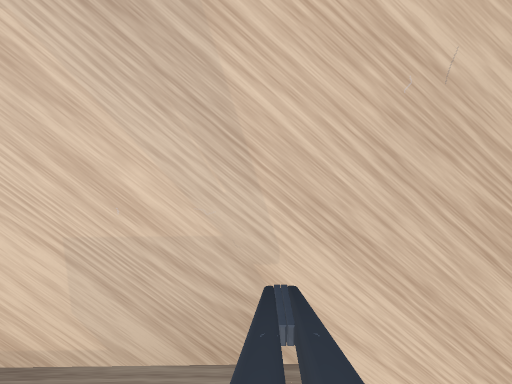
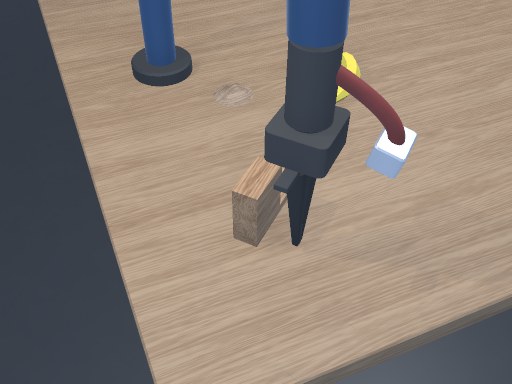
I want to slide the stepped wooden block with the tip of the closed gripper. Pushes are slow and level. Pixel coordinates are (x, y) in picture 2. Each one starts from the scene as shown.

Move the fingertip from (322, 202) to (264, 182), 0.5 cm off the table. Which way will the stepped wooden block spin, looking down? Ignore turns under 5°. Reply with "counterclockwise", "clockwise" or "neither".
counterclockwise

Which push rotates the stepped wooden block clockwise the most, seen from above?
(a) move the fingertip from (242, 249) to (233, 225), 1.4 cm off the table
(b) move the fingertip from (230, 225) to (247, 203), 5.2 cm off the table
(a)

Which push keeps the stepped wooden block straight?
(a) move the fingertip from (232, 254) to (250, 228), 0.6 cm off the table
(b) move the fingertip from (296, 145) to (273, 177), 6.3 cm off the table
(a)
